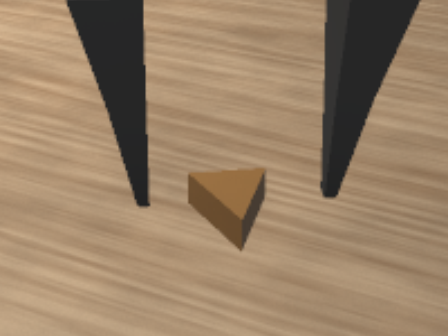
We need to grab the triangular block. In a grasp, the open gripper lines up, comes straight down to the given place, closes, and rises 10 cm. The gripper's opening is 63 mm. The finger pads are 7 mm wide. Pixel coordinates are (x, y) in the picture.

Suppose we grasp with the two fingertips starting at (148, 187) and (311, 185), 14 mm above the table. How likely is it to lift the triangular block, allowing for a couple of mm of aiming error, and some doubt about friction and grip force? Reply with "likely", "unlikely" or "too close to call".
too close to call
